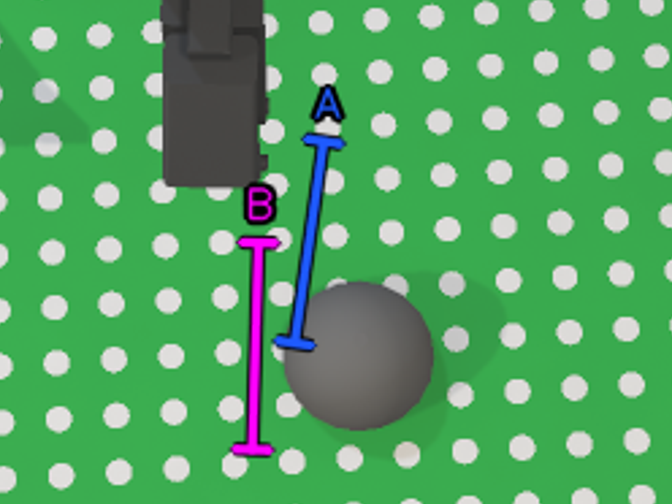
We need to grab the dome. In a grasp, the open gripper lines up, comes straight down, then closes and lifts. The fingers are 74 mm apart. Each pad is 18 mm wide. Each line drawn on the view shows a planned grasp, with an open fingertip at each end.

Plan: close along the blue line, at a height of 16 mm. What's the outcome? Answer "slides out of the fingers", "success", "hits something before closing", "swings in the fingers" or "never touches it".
hits something before closing
